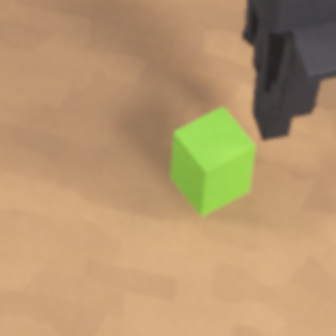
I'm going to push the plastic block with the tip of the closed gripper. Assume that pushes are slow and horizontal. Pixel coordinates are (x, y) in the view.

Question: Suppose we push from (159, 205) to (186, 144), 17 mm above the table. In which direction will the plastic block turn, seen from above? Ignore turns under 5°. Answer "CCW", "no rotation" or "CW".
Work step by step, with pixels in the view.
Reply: In the view, it goes mostly up.
The center of mass is at (212, 162).
The push's line passes left of the center of mass.
Pushing up, left of the center of mass, turns it clockwise.
Answer: CW
